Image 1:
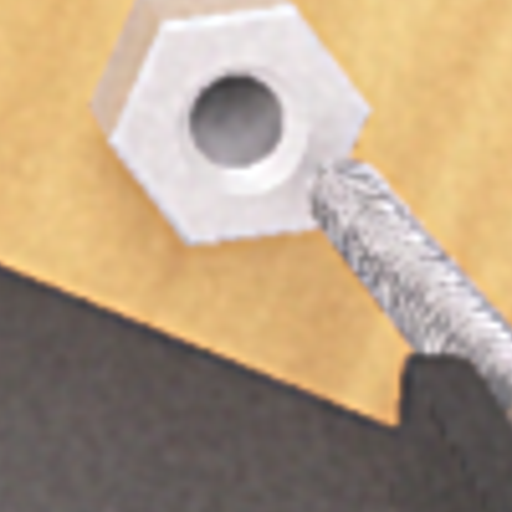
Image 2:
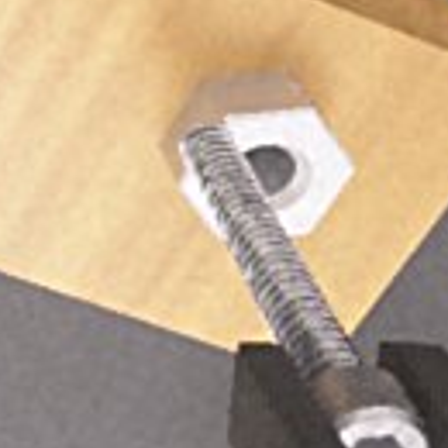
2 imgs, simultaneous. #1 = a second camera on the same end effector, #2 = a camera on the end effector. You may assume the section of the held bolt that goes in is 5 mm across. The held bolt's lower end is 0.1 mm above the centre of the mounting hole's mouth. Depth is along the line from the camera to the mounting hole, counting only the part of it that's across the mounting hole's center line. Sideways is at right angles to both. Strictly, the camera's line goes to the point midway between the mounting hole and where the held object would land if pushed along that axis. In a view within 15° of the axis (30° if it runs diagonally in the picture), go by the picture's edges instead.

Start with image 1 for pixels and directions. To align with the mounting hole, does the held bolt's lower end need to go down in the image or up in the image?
up
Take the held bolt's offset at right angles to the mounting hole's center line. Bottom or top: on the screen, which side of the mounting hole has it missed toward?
bottom
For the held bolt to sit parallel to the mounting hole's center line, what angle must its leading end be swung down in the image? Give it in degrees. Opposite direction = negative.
0
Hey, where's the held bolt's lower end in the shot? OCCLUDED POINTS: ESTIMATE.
[344, 195]
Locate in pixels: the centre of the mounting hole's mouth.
[242, 129]
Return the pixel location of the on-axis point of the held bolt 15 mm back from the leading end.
[447, 322]
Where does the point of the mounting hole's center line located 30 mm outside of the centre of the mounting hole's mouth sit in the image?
[449, 405]
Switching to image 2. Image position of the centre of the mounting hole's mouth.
[268, 179]
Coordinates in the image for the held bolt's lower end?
[205, 143]
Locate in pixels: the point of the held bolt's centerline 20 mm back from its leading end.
[299, 317]
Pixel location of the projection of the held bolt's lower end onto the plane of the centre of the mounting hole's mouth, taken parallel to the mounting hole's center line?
[205, 141]
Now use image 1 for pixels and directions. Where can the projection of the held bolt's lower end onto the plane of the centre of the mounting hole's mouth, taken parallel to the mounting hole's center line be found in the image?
[343, 194]
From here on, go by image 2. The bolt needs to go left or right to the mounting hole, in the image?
Right
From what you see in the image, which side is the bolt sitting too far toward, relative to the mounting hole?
The left
